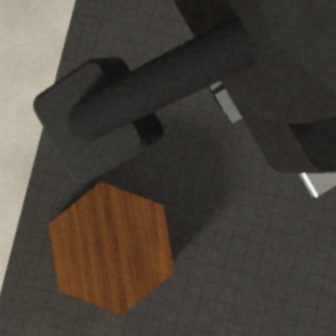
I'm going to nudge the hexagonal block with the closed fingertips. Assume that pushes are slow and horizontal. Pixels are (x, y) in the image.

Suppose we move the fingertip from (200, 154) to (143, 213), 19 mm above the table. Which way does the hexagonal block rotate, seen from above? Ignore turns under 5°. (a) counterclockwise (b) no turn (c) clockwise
b
